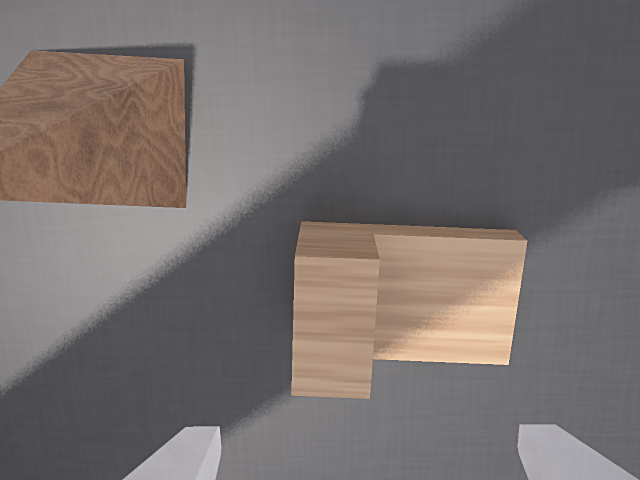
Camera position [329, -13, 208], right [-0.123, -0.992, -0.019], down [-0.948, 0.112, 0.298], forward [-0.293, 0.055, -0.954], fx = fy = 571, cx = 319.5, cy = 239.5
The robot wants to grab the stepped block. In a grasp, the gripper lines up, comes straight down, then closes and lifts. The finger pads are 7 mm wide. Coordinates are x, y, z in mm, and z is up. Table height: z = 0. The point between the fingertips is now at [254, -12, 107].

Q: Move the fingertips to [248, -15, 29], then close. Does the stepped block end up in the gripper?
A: Yes
